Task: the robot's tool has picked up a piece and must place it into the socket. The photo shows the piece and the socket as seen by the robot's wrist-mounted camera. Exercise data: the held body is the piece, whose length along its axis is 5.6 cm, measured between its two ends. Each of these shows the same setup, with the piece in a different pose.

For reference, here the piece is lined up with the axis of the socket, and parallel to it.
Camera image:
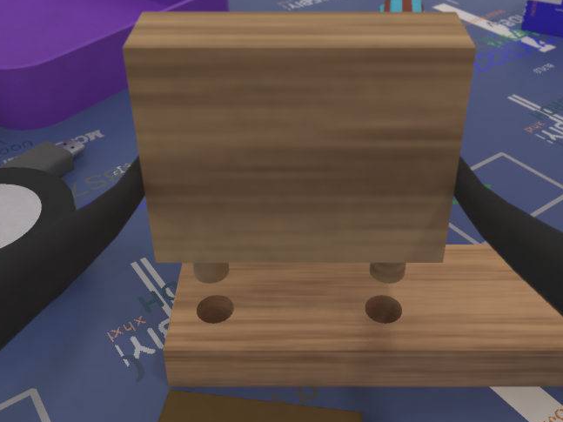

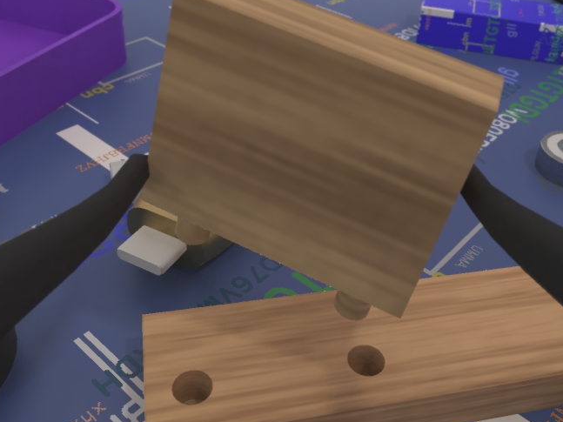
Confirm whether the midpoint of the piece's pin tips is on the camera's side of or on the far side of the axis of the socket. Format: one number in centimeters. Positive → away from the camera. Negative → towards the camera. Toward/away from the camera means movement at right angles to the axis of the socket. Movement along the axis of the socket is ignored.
+1.18
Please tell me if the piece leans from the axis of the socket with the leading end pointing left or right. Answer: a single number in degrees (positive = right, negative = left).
-11
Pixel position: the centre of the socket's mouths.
(281, 373)
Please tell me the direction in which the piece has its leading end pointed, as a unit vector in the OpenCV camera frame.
[-0.24, 0.83, 0.50]

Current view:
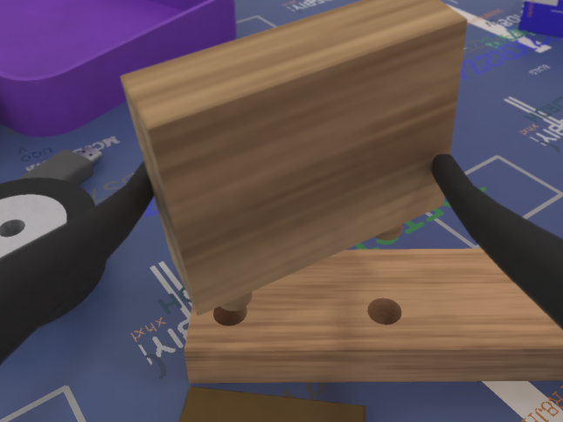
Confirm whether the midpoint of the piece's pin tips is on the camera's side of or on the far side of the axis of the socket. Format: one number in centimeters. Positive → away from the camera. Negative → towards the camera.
-0.45
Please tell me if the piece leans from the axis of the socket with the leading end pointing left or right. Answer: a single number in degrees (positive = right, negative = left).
+2
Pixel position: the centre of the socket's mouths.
(307, 311)
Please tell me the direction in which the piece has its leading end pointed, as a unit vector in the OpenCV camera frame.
[0.05, 0.76, 0.64]

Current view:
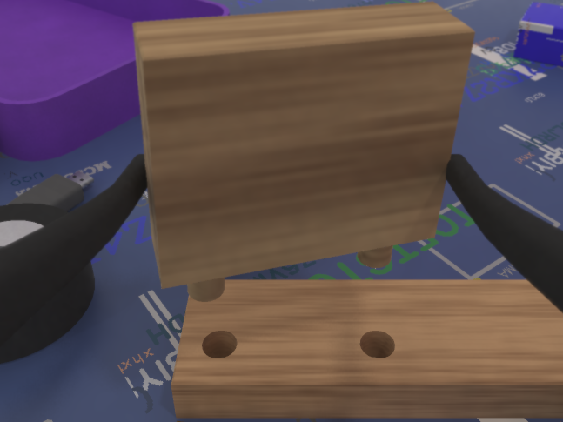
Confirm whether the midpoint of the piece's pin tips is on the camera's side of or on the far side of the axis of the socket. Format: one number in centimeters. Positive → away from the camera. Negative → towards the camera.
-0.29
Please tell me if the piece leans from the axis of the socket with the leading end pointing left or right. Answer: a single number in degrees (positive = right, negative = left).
-3
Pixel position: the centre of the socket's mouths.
(298, 344)
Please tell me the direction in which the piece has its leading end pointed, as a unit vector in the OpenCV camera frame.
[-0.05, 0.86, 0.51]

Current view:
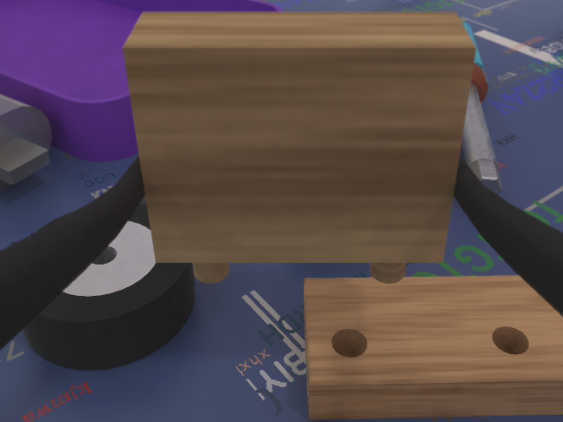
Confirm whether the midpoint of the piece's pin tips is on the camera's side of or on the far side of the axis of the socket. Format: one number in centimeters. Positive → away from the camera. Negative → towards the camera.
-0.50
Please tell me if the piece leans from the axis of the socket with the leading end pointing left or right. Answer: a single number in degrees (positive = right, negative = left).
0
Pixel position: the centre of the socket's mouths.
(430, 341)
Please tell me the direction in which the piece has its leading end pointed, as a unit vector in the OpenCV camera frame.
[0.00, 0.85, 0.52]

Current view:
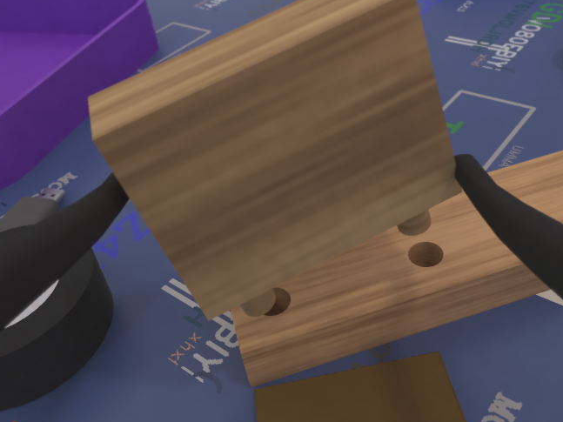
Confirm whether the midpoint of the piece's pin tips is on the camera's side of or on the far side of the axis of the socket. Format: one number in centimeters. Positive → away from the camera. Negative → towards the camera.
-0.55
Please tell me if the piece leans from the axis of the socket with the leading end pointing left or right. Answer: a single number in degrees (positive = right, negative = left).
+10
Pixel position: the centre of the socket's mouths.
(350, 277)
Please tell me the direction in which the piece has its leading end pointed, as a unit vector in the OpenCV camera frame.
[0.31, 0.77, 0.56]
